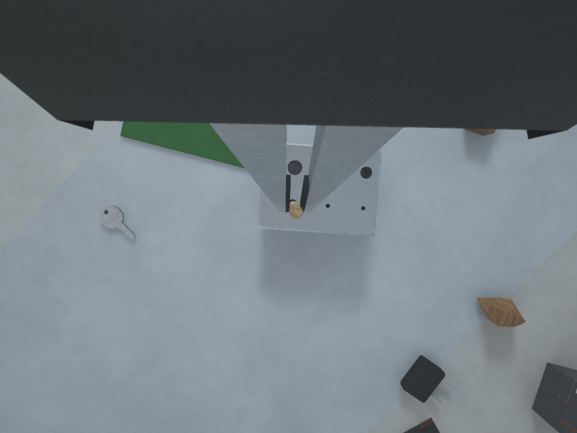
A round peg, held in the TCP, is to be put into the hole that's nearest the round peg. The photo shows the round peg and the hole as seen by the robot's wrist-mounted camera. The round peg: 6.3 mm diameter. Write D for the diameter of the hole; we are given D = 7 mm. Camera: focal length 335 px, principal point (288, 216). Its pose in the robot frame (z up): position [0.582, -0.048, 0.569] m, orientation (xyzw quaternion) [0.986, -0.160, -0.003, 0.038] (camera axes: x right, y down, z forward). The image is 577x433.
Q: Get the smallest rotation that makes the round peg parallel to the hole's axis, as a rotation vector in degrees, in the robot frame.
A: [0, 0, 0]
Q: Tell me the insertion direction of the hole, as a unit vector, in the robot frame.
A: [0.00, 0.00, -1.00]
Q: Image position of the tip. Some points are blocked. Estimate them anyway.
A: (293, 205)
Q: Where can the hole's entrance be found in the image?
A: (292, 203)
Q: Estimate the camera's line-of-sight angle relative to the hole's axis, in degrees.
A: 2
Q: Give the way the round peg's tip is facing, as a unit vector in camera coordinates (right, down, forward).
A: [-0.01, -0.08, 1.00]
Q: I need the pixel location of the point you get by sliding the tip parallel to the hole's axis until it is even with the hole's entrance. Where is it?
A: (292, 203)
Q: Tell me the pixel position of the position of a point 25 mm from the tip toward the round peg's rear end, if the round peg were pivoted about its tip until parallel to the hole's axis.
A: (294, 207)
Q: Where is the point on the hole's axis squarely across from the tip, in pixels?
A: (293, 205)
